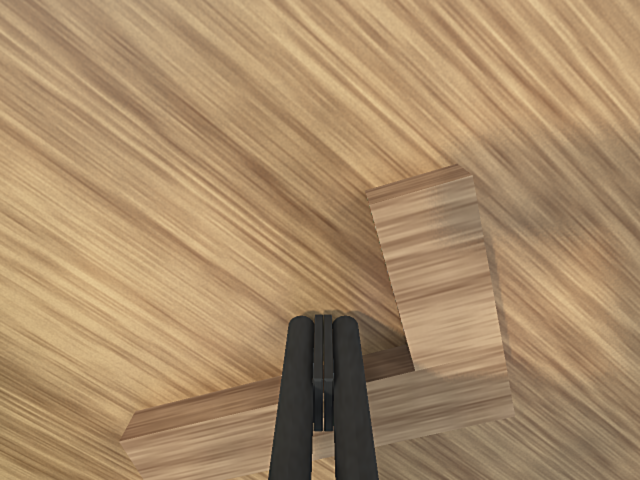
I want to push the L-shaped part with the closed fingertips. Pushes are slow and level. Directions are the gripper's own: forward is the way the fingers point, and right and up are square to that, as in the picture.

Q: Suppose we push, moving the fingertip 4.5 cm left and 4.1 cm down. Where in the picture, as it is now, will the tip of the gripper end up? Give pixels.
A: (193, 435)

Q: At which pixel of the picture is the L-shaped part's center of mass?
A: (346, 374)

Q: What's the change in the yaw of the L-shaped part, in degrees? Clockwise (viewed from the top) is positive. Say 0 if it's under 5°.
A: -12
